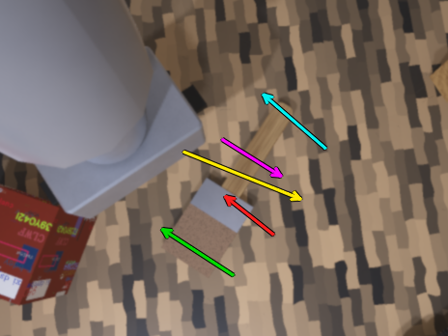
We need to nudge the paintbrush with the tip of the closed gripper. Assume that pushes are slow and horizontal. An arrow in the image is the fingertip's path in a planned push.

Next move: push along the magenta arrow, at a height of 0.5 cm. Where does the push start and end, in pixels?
From (222, 139) to (280, 175)

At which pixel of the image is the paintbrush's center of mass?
(227, 198)

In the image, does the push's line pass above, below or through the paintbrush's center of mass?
Above it

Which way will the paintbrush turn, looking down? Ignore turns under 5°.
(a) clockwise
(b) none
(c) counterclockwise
a
